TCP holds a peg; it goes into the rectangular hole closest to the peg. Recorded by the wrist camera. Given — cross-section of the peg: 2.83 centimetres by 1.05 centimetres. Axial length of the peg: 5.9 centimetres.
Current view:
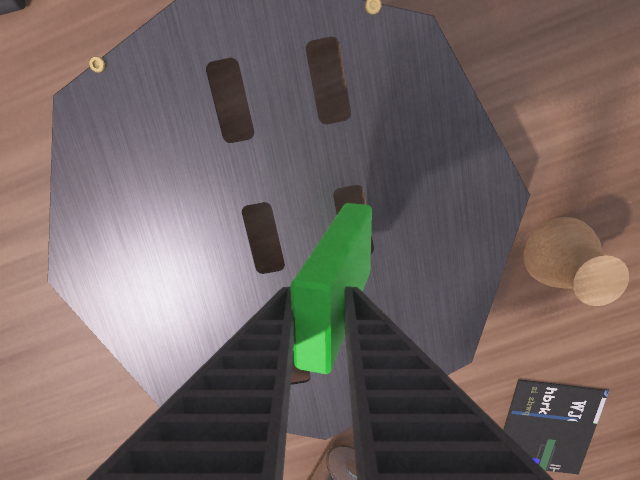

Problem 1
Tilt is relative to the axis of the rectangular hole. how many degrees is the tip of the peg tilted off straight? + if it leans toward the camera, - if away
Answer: +4°
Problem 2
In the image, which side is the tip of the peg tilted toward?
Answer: Right
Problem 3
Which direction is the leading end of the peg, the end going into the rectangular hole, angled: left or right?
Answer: right
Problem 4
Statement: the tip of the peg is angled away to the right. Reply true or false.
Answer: true
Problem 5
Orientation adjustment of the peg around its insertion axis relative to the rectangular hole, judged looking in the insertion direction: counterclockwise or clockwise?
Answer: counterclockwise
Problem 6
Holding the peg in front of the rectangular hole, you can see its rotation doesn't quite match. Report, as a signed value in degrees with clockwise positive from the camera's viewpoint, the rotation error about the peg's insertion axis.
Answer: +11 degrees
